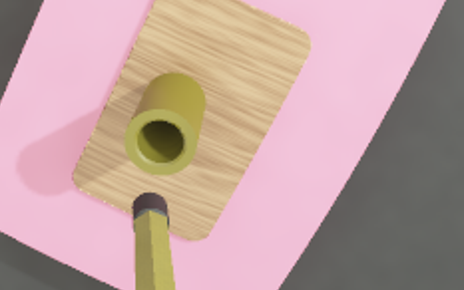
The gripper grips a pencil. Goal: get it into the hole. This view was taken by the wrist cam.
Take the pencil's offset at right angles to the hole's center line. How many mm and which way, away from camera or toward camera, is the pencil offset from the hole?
1.3 mm toward the camera.
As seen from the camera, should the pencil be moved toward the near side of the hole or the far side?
far
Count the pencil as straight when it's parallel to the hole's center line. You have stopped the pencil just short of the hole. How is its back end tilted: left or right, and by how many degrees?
Right, 8°
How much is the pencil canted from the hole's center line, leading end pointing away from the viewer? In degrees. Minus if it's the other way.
7
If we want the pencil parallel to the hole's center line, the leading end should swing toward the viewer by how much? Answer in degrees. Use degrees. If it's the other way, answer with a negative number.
7
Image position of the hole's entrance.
(160, 143)
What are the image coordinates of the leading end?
(149, 206)
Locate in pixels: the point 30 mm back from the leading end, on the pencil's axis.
(154, 269)
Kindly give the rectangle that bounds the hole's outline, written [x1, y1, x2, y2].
[136, 121, 183, 164]
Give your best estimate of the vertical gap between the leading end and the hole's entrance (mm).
38.6 mm
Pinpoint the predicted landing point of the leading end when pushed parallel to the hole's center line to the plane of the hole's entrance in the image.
(170, 141)
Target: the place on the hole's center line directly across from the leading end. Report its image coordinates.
(137, 207)
